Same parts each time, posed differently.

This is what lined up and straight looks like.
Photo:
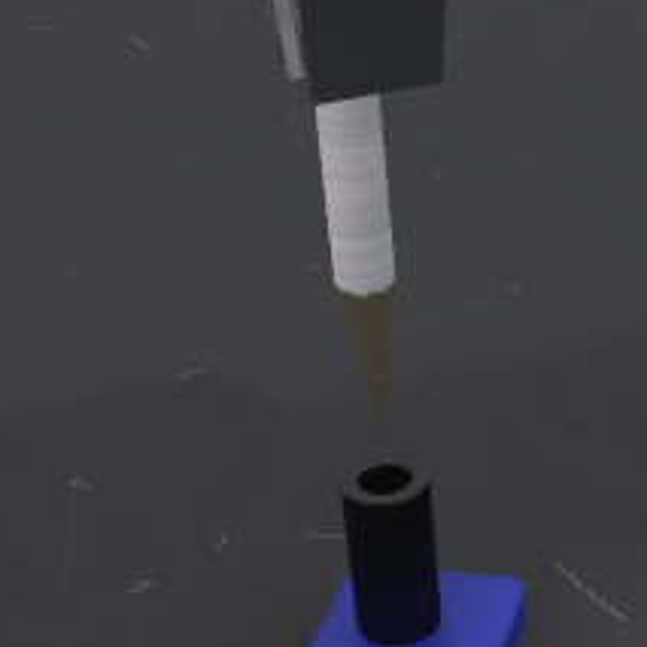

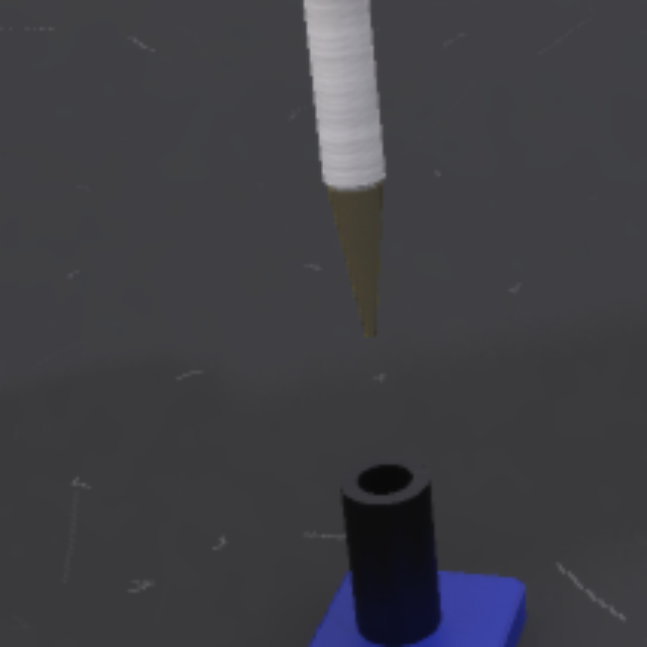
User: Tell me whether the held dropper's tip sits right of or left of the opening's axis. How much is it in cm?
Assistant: 0.0 cm
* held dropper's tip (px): (370, 335)
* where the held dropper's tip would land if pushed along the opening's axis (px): (384, 479)
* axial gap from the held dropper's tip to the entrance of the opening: 2.5 cm

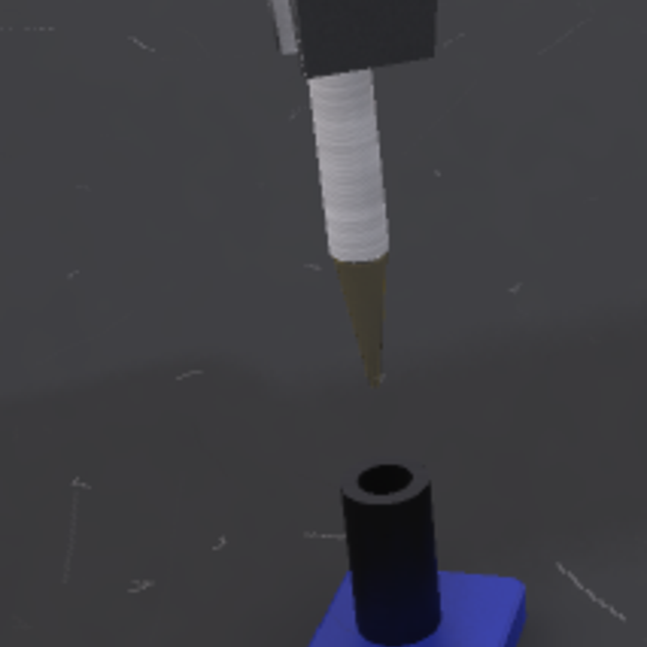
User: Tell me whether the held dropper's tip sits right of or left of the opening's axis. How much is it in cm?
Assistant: 0.0 cm
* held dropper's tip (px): (374, 384)
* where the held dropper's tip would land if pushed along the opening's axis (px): (381, 453)
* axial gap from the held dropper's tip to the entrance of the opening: 1.2 cm

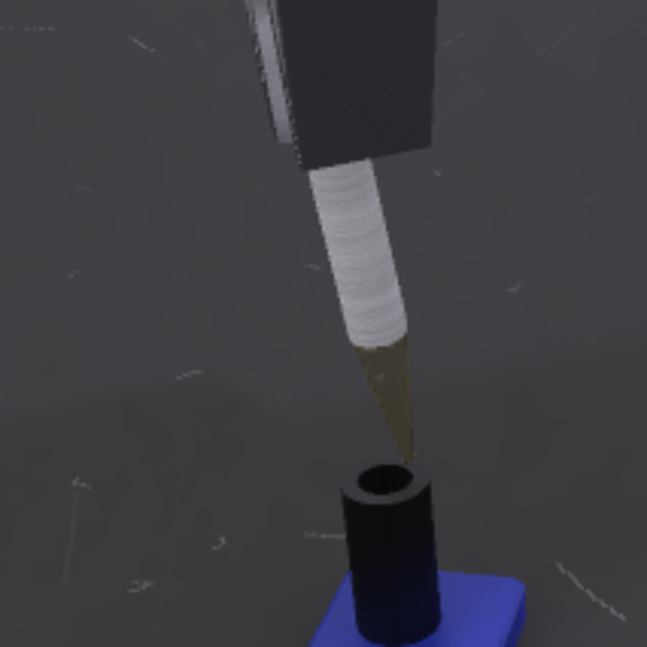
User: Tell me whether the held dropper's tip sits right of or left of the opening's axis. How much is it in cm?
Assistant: right, 0.4 cm
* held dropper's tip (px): (409, 461)
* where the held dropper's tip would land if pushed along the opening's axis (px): (410, 473)
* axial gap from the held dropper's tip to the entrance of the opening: 0.2 cm

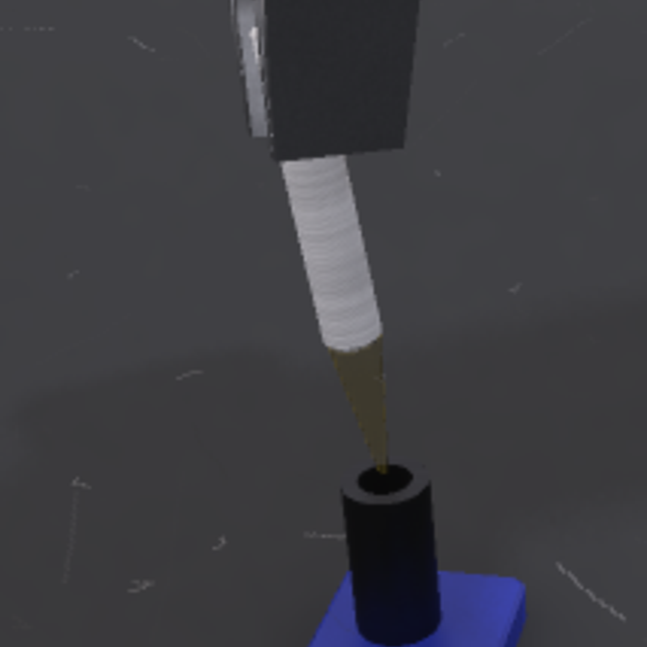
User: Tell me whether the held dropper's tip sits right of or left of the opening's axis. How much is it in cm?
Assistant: 0.0 cm
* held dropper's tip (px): (383, 470)
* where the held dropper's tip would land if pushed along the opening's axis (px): (384, 480)
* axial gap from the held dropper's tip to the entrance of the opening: 0.2 cm

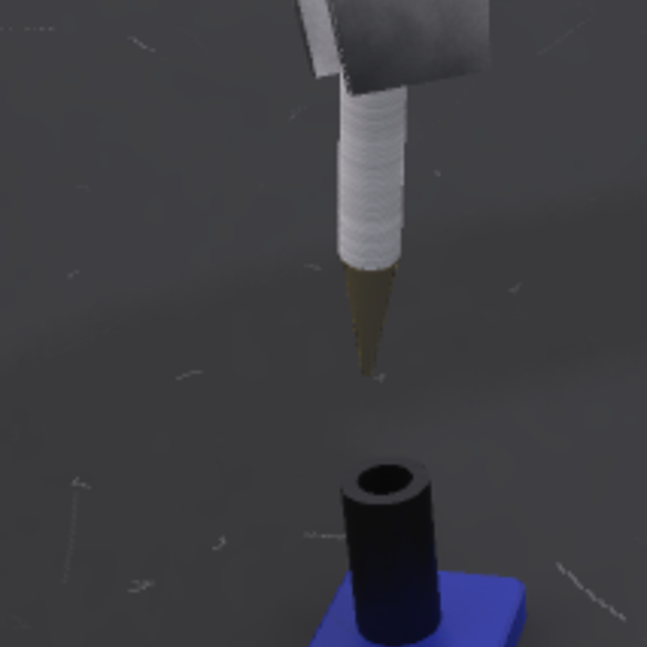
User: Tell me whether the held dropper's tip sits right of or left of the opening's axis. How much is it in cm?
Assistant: left, 0.1 cm
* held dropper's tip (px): (367, 373)
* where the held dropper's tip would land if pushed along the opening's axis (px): (377, 467)
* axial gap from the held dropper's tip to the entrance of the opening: 1.7 cm

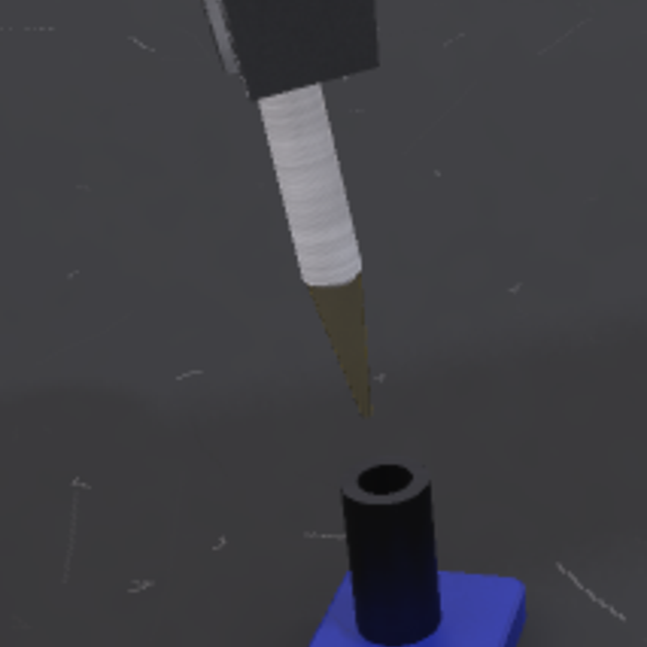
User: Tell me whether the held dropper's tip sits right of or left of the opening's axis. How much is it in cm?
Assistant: left, 0.2 cm
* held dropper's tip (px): (366, 415)
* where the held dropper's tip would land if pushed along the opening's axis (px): (373, 479)
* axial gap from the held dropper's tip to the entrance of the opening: 1.1 cm

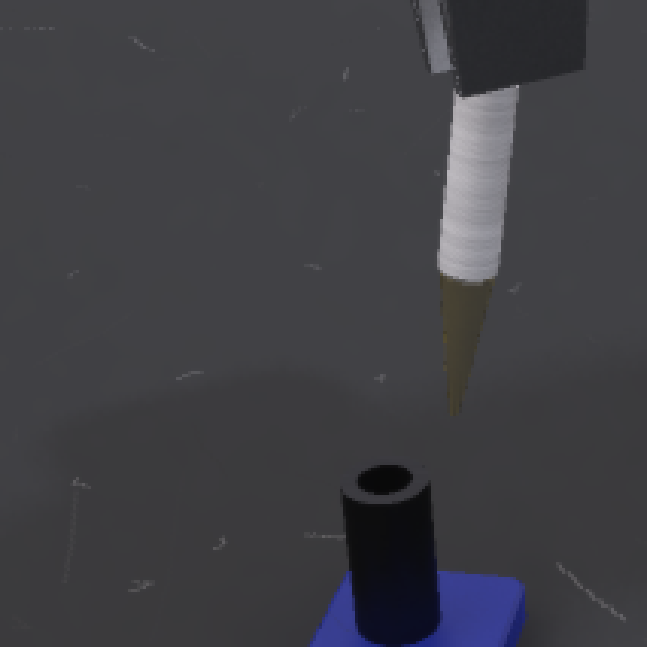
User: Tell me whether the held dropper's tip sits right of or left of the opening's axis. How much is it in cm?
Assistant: right, 1.1 cm
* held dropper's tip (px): (453, 413)
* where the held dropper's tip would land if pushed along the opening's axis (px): (458, 476)
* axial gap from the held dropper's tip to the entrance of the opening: 1.1 cm
